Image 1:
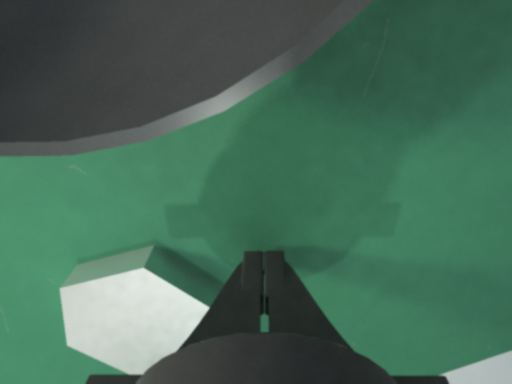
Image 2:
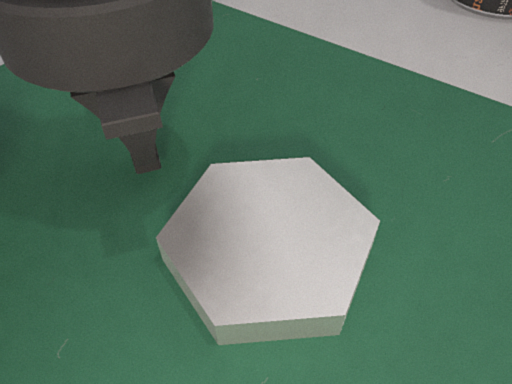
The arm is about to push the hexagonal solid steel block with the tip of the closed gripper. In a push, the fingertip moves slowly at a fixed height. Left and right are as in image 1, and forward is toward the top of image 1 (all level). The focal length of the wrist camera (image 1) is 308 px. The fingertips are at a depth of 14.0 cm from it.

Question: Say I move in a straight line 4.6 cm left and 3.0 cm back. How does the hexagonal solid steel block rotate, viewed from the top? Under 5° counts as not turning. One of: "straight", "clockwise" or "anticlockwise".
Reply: straight
